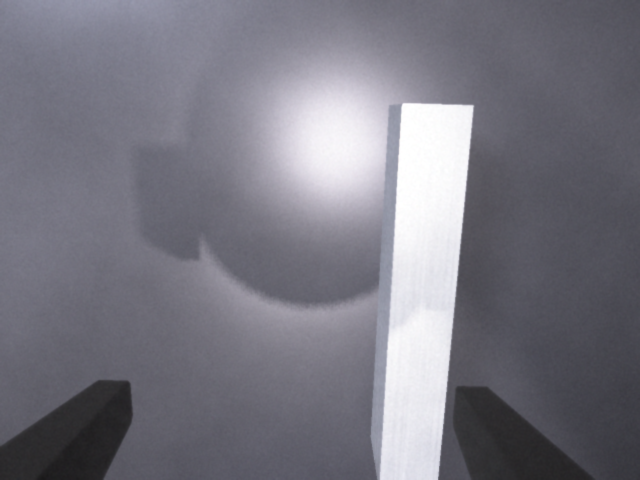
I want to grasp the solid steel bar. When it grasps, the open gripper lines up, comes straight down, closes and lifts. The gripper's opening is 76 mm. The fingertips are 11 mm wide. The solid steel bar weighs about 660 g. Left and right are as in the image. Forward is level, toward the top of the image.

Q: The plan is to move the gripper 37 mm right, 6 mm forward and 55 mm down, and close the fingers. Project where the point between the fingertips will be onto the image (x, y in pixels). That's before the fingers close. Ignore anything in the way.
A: [410, 296]

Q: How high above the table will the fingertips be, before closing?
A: 23 mm

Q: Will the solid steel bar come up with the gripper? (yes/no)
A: yes
